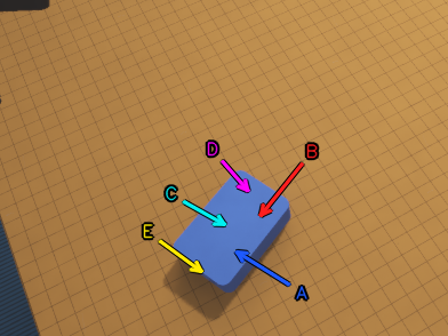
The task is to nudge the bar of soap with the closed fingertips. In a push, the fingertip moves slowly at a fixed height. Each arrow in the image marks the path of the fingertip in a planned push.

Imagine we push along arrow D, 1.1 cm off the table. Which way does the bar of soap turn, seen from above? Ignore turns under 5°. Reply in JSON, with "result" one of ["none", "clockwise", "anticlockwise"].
{"result": "clockwise"}
